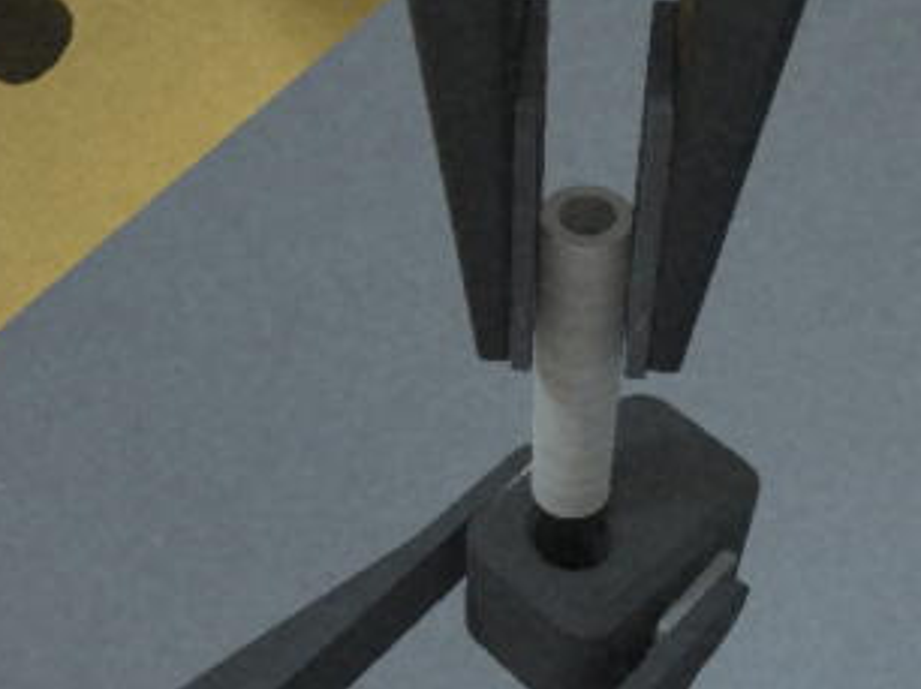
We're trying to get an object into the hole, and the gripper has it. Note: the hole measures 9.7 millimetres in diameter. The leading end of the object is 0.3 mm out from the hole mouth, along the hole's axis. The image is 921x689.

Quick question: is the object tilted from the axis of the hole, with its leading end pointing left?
No
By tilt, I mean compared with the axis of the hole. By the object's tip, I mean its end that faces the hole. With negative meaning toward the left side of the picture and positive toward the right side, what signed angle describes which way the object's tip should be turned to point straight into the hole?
-2°
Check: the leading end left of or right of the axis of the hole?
Left
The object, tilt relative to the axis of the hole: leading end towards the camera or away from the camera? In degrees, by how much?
Away, 1°
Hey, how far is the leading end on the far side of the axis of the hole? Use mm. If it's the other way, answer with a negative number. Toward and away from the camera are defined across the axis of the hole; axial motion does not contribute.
6.3
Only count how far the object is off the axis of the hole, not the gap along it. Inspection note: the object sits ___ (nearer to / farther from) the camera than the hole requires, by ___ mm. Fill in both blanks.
Farther from, 6.3 mm
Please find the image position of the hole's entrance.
(573, 531)
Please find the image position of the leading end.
(570, 485)
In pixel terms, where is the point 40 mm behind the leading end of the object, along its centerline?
(584, 258)
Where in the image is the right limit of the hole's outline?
(614, 537)
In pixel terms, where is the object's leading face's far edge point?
(573, 454)
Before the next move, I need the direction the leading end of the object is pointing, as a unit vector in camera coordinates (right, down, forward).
[0.05, 0.67, 0.74]
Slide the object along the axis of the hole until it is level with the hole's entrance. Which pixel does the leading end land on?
(570, 487)
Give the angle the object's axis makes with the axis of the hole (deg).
2°
